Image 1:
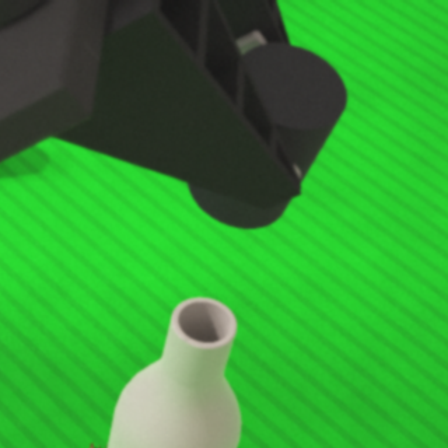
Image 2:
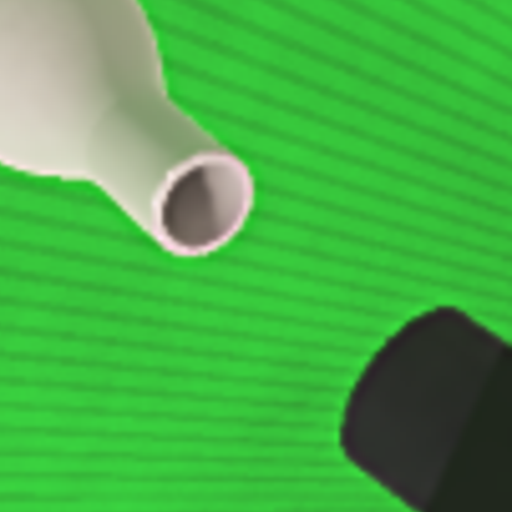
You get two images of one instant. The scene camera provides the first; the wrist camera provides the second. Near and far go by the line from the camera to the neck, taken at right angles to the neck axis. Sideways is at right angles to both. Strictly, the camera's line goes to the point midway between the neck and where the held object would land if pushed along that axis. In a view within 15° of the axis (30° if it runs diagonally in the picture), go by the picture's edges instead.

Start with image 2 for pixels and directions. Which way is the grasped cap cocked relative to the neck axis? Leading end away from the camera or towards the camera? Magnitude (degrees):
7° towards

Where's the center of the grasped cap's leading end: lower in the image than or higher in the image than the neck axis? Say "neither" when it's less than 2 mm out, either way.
neither

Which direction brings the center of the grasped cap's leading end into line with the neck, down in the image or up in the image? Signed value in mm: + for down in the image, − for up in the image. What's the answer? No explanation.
+0.1

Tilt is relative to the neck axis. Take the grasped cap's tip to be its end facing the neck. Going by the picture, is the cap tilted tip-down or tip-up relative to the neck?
tip-down

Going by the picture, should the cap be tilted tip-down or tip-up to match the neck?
tip-up

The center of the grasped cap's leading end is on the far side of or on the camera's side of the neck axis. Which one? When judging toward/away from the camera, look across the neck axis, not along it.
Camera's side

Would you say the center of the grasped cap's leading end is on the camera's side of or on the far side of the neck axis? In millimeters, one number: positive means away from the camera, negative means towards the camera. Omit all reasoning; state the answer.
-1.2
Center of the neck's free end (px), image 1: (204, 322)
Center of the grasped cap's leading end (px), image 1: (237, 188)
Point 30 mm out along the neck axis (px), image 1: (233, 215)
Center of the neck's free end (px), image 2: (204, 206)
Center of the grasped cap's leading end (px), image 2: (405, 386)
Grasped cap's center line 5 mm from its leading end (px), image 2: (445, 414)
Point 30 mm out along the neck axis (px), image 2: (374, 360)
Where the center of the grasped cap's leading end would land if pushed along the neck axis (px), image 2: (199, 199)
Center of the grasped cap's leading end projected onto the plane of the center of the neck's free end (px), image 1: (202, 317)

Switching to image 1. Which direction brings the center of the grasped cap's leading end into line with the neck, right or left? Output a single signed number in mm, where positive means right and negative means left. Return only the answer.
+0.6
